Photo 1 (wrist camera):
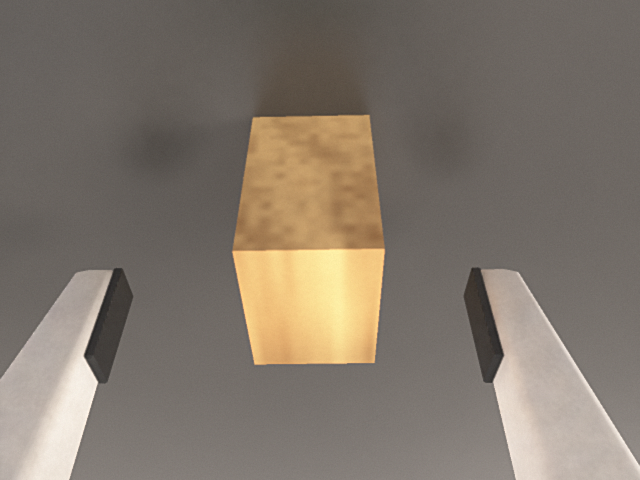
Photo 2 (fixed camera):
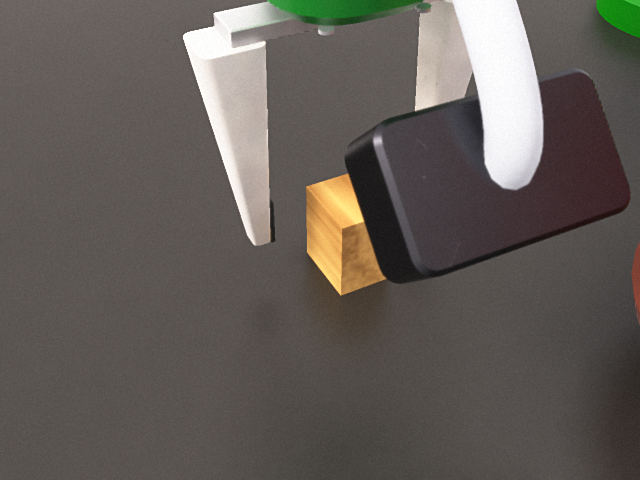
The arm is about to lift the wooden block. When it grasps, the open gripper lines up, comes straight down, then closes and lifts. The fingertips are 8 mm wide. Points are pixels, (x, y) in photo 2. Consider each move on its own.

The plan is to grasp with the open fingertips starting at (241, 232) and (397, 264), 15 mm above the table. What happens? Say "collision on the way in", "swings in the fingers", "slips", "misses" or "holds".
slips

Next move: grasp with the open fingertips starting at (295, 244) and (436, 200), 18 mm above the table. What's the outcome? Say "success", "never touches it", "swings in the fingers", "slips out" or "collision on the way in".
success

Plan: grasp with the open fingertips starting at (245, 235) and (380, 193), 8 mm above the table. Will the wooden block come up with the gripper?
No

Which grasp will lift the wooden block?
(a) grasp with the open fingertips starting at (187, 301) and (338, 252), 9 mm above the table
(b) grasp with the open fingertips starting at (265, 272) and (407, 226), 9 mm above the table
(b)

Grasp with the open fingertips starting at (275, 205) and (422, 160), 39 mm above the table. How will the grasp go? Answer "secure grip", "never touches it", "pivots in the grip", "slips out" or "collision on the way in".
never touches it

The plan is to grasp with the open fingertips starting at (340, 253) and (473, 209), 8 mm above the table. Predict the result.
A finger hits the wooden block on the way in.
